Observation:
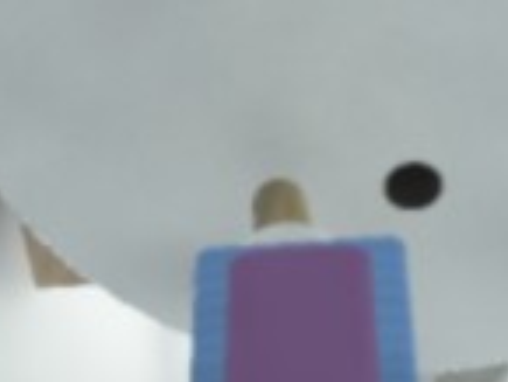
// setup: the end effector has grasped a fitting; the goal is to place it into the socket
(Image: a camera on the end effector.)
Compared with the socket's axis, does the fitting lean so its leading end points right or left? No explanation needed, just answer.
Left

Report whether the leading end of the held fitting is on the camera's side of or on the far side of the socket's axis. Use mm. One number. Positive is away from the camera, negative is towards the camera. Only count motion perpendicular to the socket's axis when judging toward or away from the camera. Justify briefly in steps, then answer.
Leading end at (279, 202), socket at (413, 186)
Gap along the axis ≈ 3.3 mm
Pushed straight in, it lands at (279, 179)
Its miss has a component of 15.7 px towards the camera
Scale that way ≈ 9.96 px/mm
Offset = 15.7 / 9.96 = 1.6 mm
So: -1.6

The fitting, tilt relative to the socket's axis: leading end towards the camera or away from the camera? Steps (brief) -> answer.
If it were straight, the fitting would be seen about 37° from end-on
It's seen about 22° from end-on
Its back end leans 37 - 22 = 15° towards the camera, so its leading end points away from the camera
So: Away

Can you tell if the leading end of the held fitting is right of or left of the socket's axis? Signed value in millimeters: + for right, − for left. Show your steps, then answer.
Leading end at (279, 202), socket at (413, 186)
Gap along the axis ≈ 3.3 mm
Pushed straight in, it lands at (279, 179)
Its miss has a component of 133.1 px left
Scale that way ≈ 12.24 px/mm
Offset = 133.1 / 12.24 = 10.9 mm
So: -10.9
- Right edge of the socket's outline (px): (443, 184)
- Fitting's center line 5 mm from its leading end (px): (282, 226)
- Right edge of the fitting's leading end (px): (306, 200)
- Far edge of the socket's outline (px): (413, 210)
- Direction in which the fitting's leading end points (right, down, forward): [-0.04, -0.47, 0.88]
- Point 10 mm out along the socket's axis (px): (421, 263)
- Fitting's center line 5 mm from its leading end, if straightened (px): (279, 241)
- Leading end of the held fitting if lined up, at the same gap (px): (415, 210)
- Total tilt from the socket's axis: 15°
